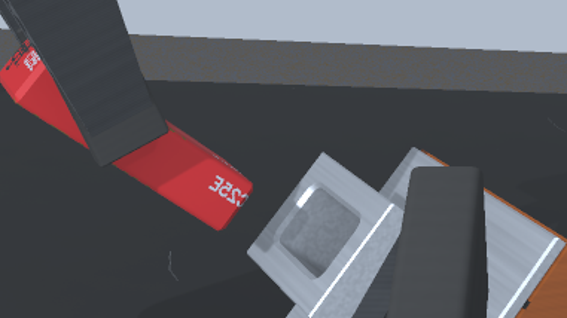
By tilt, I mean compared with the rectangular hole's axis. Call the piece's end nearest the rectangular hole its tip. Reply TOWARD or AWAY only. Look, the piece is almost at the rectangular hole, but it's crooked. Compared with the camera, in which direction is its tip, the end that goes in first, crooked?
TOWARD
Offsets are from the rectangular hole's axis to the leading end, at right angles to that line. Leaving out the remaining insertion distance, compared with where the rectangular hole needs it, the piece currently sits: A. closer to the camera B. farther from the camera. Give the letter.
B
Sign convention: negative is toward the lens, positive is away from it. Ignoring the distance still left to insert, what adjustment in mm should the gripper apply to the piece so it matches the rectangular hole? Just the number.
-17.4
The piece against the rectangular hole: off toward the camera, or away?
away
